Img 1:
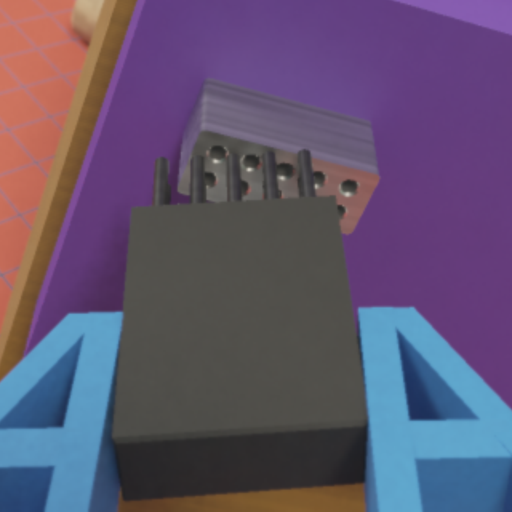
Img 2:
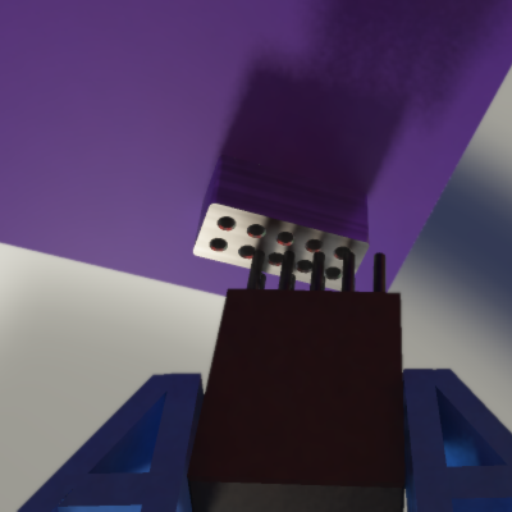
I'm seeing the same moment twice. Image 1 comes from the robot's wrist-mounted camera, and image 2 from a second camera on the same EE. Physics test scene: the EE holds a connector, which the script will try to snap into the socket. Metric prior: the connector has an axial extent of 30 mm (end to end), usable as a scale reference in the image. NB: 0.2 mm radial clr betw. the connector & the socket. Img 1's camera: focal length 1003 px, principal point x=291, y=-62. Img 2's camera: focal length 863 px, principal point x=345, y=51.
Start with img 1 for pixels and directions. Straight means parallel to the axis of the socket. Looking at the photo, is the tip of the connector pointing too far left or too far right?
It's pointing too far left.
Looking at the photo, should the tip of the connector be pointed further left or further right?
It should be pointed further right.
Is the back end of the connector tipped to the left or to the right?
right
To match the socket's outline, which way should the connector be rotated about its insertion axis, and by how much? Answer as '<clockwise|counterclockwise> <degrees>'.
clockwise 20
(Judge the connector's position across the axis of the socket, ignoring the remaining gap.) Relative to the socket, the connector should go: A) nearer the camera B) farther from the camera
B
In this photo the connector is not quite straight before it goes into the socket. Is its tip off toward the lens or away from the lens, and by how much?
Toward the lens, 3°
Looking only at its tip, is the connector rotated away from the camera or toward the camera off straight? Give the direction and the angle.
Toward the camera, 3°
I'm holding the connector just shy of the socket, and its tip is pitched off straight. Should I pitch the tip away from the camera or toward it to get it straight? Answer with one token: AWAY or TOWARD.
AWAY
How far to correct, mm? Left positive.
-4 mm
